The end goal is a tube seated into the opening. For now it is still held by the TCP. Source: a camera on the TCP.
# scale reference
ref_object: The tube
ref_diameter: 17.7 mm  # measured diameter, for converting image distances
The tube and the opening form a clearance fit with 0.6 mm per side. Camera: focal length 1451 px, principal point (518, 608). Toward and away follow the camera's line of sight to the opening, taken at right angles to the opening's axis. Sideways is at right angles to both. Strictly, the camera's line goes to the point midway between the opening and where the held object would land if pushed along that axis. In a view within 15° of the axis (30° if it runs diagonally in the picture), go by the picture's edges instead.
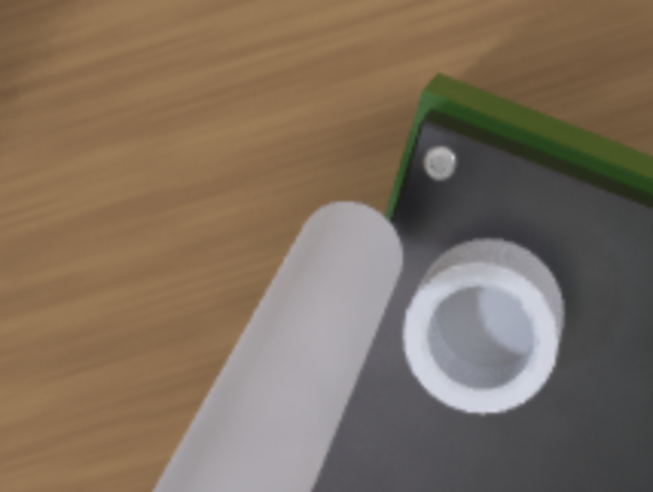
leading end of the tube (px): (351, 252)
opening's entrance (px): (479, 340)
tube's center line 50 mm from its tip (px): (282, 394)
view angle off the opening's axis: 19.7°
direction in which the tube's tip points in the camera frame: [0.10, -0.60, 0.79]
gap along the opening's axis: 3 mm
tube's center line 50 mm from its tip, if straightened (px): (281, 348)
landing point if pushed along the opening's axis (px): (354, 247)

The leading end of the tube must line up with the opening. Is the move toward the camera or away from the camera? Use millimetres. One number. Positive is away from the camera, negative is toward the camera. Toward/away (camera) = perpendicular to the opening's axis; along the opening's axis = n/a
4

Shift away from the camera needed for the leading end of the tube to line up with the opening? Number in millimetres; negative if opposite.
4

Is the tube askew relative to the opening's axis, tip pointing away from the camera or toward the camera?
toward

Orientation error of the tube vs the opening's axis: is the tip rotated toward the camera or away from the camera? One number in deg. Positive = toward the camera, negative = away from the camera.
7.3
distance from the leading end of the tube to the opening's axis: 27 mm
